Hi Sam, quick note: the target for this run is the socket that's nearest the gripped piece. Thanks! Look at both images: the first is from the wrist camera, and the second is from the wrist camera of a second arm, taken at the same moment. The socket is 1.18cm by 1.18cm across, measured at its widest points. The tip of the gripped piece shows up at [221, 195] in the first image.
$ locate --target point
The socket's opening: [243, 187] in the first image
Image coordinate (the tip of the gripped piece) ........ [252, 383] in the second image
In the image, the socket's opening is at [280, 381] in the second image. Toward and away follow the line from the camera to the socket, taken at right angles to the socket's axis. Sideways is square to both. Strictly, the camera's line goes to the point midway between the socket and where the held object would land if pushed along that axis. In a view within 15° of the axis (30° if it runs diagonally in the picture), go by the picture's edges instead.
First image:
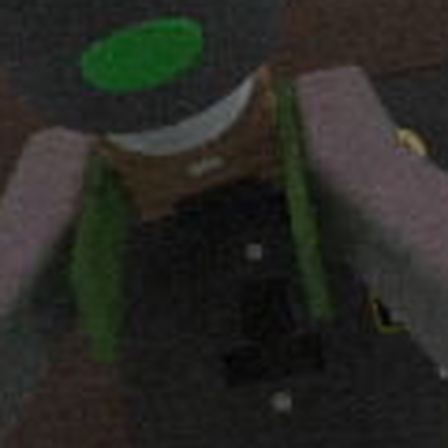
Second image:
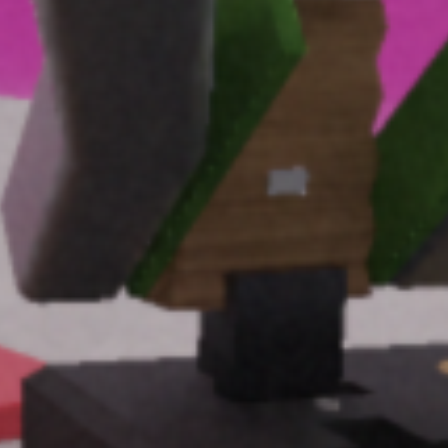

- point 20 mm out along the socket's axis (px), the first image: [215, 121]
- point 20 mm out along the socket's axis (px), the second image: [292, 143]
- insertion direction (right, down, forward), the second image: [-0.05, 0.98, 0.20]
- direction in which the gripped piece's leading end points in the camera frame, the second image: [-0.05, 0.98, 0.20]
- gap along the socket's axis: 0.2 mm
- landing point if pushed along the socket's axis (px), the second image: [252, 384]
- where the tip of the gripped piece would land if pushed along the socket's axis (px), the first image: [222, 196]

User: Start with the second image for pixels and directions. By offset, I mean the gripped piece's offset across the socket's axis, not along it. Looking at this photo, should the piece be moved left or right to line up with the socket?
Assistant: It should be moved right.

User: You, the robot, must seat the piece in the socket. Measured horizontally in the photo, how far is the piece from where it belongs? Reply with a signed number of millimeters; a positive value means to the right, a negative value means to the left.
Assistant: -2.3 mm

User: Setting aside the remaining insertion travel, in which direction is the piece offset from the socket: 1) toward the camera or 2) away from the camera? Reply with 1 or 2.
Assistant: 1

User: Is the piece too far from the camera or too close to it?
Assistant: Too close to the camera, by 1.7 mm.

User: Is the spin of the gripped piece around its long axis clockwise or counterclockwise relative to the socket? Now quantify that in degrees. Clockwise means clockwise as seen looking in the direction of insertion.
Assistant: 7.9 degrees counterclockwise
